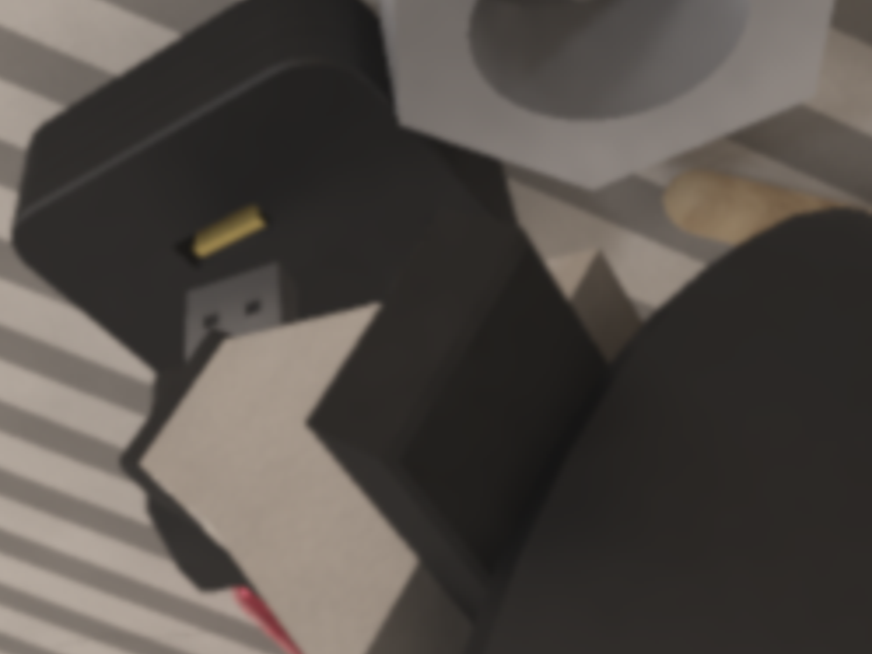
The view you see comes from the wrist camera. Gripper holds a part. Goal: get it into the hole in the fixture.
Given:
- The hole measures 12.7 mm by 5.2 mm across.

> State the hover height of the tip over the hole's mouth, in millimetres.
7.6 mm
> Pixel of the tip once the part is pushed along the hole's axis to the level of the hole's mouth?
(240, 239)
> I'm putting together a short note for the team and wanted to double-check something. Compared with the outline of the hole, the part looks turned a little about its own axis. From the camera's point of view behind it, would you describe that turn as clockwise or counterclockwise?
Clockwise
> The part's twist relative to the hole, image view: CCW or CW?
CW
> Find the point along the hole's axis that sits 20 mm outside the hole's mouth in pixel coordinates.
(224, 373)
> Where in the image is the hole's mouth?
(224, 237)
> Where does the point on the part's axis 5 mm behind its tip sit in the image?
(241, 321)
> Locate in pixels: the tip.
(241, 287)
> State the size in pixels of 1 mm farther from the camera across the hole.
5.8
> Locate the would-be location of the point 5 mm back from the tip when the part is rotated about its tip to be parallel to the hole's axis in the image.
(241, 321)
